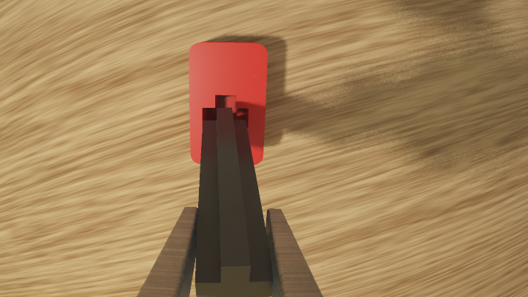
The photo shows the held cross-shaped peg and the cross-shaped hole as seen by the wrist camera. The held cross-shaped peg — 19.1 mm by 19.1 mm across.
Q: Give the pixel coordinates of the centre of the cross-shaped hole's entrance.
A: (225, 117)
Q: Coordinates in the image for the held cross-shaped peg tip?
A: (224, 127)
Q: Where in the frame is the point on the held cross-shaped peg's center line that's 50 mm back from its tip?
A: (228, 196)
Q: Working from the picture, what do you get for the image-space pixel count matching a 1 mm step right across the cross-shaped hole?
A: 2.1
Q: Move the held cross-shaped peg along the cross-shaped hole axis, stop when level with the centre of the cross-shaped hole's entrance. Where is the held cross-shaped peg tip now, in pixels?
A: (224, 122)
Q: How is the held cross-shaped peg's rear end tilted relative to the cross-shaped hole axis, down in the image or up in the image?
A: down
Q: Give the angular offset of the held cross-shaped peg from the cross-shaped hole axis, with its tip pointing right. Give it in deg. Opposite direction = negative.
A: -3.5
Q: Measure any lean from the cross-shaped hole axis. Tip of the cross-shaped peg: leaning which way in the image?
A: Left
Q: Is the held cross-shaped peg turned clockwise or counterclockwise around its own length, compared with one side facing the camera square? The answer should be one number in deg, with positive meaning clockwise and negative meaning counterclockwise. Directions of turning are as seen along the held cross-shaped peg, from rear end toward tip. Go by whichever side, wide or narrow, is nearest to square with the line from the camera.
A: 3.7
